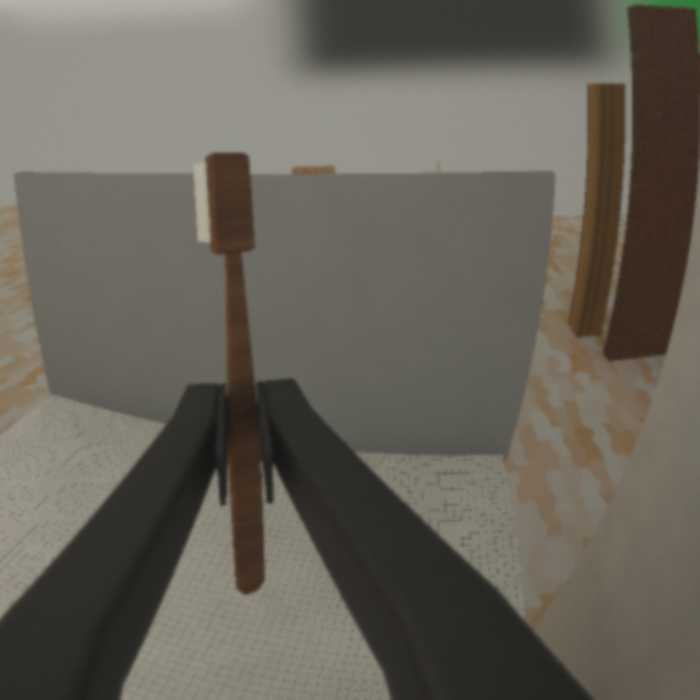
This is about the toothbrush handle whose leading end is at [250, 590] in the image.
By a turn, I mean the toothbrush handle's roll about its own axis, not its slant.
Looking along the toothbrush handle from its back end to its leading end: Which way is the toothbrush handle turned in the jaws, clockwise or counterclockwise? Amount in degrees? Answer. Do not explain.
Counterclockwise, 30°
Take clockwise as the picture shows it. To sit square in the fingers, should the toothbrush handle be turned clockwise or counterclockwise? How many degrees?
Clockwise, 30°
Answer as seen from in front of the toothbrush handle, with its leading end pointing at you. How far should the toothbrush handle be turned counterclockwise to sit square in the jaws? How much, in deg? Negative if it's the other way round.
30
